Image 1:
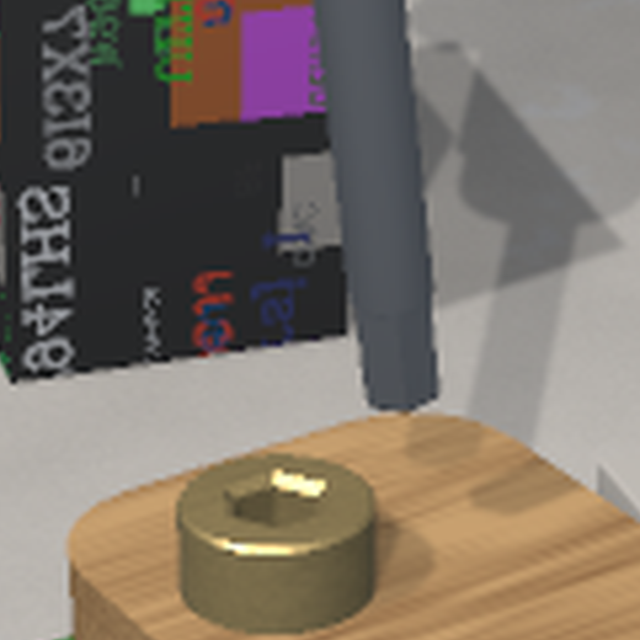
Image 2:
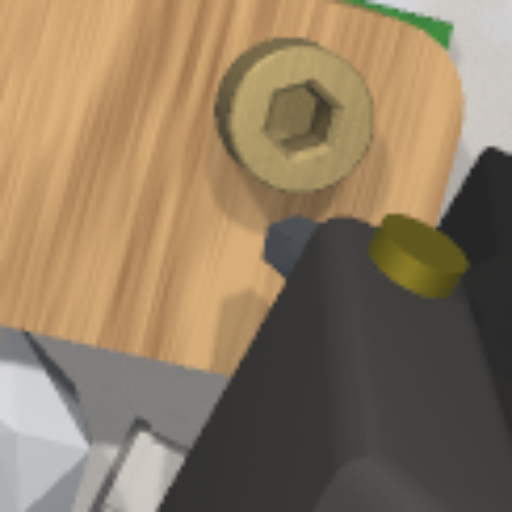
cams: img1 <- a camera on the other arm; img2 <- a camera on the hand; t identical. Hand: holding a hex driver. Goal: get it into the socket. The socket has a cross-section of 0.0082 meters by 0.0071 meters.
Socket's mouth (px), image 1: (276, 499)
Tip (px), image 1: (402, 395)
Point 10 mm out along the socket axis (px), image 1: (274, 395)
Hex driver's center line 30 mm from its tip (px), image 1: (367, 74)
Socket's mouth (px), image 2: (303, 120)
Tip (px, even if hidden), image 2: (290, 246)
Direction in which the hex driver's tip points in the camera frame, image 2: [-0.19, 0.05, 0.98]
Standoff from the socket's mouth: 6 mm
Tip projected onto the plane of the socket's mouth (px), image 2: (278, 234)
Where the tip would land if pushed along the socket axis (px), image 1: (402, 455)
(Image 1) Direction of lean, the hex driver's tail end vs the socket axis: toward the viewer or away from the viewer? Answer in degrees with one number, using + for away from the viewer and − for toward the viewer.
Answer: -3
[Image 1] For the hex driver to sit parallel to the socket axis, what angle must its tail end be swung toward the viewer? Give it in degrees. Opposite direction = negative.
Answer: -3
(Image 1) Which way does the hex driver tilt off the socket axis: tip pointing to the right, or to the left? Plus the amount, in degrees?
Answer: Right, 6°
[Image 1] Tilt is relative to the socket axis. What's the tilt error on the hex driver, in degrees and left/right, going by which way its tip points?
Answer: 6° right
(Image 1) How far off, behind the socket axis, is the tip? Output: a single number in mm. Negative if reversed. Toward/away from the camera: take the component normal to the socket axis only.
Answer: 8
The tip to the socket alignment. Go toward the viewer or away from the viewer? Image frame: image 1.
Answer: Toward
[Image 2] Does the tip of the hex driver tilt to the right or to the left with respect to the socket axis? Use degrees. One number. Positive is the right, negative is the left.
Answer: -2
